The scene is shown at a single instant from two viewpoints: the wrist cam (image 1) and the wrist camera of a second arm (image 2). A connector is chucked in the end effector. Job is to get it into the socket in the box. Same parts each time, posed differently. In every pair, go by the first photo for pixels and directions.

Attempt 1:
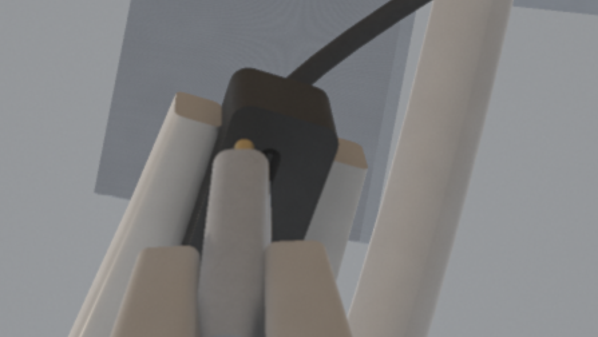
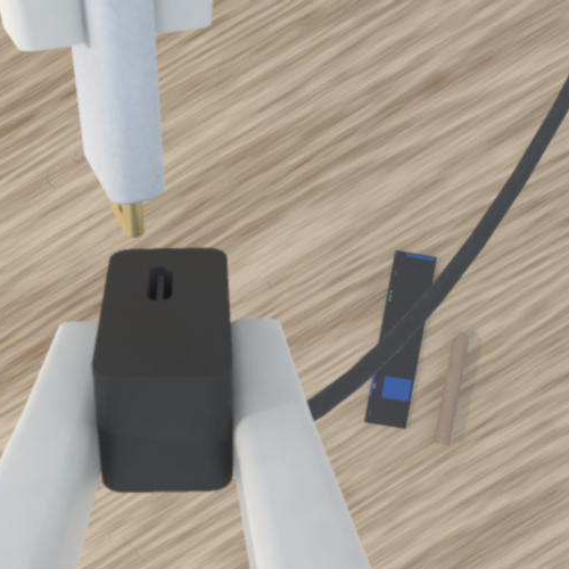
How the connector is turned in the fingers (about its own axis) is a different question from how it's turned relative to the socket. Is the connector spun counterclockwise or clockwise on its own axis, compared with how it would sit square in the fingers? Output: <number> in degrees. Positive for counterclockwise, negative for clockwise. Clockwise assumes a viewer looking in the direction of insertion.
0
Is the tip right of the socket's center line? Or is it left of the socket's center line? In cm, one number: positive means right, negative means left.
-0.2
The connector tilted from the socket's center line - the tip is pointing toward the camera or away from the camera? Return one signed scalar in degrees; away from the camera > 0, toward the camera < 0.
-9
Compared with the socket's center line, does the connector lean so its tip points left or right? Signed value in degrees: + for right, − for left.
+4
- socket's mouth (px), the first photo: (263, 177)
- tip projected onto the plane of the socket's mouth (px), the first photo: (244, 145)
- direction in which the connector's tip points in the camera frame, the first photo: [0.02, -0.59, 0.81]

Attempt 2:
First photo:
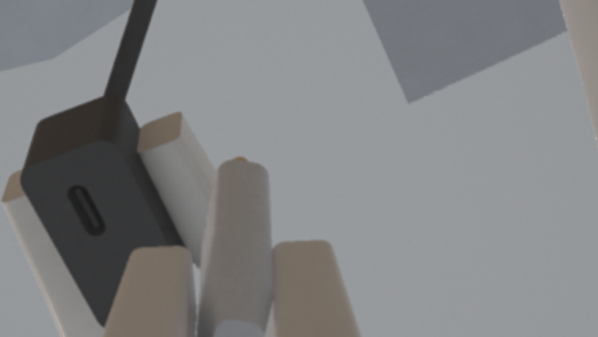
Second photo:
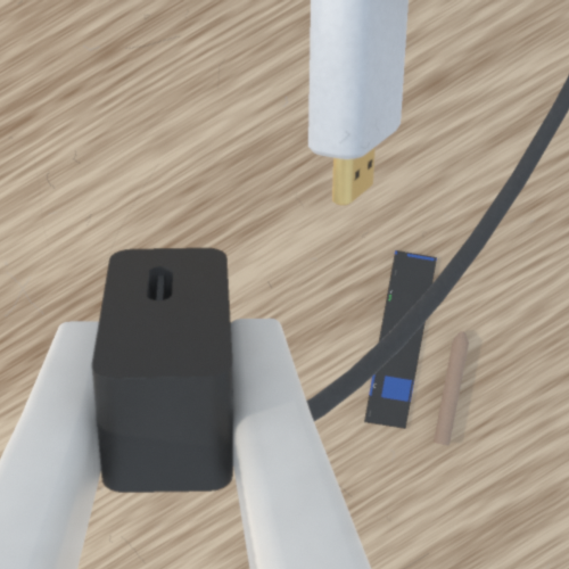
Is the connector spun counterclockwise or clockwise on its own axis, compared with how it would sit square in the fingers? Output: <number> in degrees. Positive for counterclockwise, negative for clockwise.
-14
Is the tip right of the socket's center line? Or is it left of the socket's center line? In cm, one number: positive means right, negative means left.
+2.0
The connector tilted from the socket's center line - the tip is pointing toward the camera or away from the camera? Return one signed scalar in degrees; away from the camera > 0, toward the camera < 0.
0
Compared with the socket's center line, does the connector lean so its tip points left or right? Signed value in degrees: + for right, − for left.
+1
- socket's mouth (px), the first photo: (86, 210)
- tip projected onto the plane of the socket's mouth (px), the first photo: (235, 146)
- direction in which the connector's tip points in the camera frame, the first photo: [-0.02, -0.50, 0.86]

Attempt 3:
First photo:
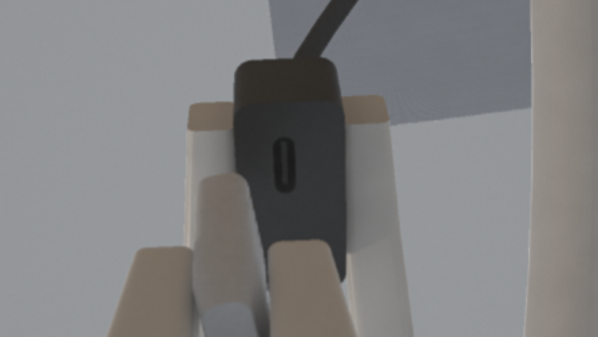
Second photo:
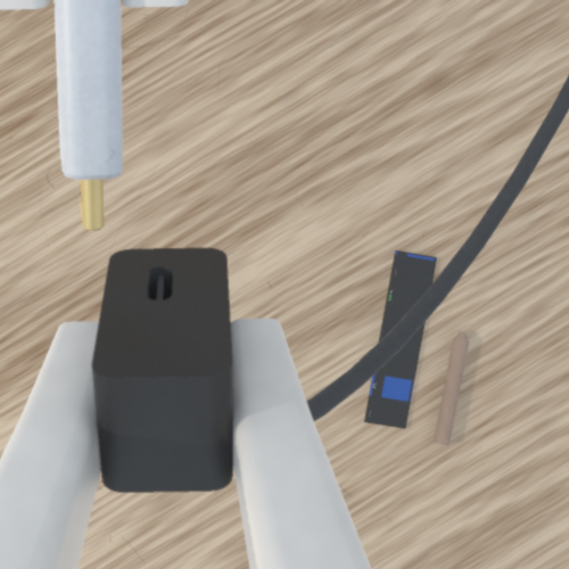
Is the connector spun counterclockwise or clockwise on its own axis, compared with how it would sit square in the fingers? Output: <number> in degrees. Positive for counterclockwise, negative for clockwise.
+9
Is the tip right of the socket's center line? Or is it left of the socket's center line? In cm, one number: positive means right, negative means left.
-0.8
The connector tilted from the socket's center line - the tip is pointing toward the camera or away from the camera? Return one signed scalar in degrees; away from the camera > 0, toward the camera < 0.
+7
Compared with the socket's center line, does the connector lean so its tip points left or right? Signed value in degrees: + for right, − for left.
-2
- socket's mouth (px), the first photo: (284, 165)
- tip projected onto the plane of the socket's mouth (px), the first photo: (229, 172)
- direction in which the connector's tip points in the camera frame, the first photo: [-0.05, -0.40, 0.92]

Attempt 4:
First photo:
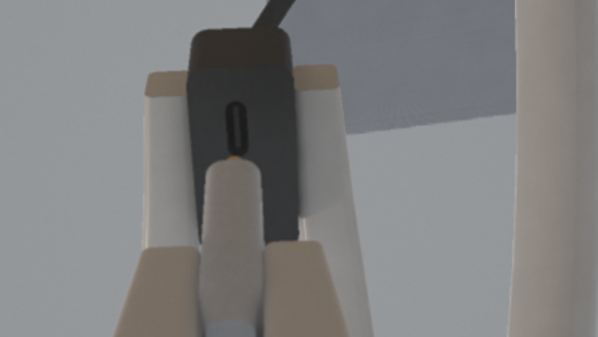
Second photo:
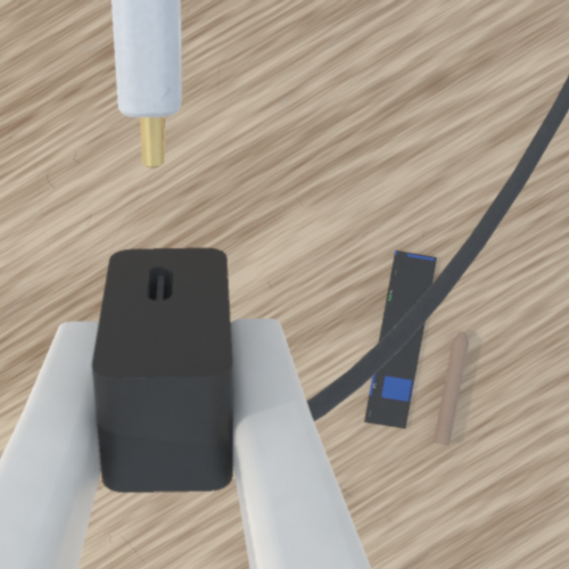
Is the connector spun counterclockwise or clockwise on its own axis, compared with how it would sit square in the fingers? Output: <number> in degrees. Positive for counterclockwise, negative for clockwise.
0
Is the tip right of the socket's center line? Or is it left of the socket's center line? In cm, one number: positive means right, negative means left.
0.0
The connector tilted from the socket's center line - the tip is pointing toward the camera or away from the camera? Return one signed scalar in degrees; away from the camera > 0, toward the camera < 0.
0
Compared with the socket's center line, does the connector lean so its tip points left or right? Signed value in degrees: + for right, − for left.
0
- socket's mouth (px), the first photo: (237, 129)
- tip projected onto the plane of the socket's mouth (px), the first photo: (237, 129)
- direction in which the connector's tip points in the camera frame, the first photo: [-0.02, -0.50, 0.86]

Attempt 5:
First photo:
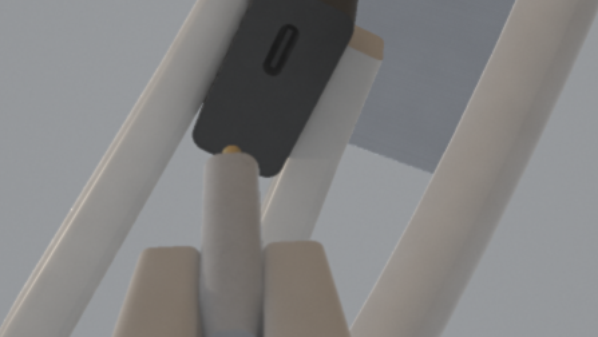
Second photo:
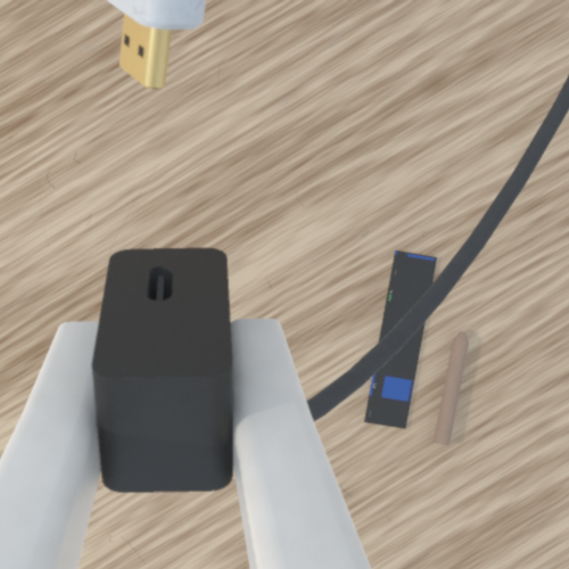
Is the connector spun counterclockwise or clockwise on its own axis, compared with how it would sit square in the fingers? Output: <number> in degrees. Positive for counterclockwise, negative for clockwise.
0
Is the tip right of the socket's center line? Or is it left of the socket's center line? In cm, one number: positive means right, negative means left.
-0.2
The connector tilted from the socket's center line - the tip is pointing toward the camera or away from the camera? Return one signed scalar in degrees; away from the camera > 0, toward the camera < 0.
-1
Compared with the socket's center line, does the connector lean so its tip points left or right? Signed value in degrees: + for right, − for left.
-9
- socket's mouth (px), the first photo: (280, 50)
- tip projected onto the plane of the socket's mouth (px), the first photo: (259, 86)
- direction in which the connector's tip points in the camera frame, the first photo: [-0.03, -0.56, 0.83]
